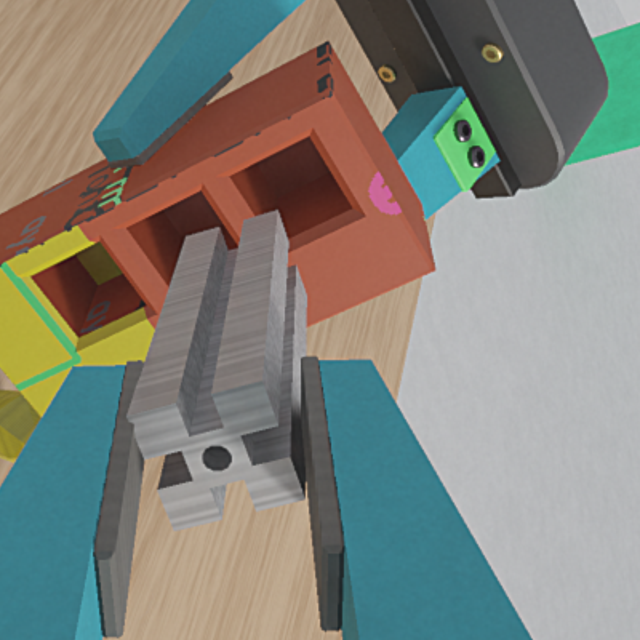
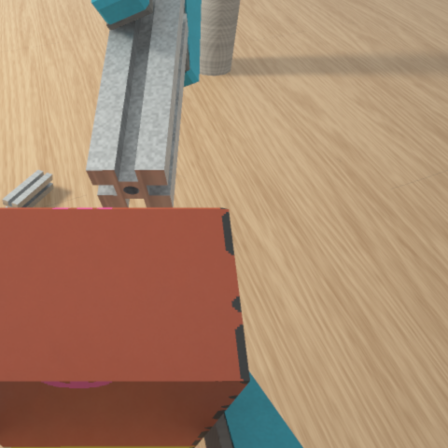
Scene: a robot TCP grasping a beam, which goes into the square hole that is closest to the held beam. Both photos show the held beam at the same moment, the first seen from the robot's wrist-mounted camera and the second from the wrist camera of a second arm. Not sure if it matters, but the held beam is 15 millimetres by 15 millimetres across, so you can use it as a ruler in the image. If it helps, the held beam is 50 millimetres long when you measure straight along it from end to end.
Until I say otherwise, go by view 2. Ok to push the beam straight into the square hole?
Not yet. Tilt the beam's tail end 7 deg left and 4 deg to the far side, pivoting on its tip. Turn it 12 deg counterclockwise, as seen from its tail end. Shift the beam 7.2 mm to the near side. Then guide it straight in.

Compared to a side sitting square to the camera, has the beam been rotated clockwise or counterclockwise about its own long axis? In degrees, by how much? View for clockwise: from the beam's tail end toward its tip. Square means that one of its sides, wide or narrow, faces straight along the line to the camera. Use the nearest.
Clockwise, 14 deg

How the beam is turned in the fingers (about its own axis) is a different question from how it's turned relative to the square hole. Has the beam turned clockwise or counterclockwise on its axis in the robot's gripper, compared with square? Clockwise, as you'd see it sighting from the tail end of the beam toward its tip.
Counterclockwise
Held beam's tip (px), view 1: (246, 266)
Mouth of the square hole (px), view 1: (291, 196)
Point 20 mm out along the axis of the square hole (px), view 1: (288, 258)
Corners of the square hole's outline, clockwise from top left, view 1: (228, 180), (309, 139), (353, 213), (274, 250)
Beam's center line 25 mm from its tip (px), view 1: (234, 343)
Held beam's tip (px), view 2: (131, 190)
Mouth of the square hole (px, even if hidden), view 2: (130, 252)
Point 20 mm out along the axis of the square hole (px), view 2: (129, 158)
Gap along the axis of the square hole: 17.7 mm
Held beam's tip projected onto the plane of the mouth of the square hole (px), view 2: (132, 270)
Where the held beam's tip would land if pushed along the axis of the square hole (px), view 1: (253, 211)
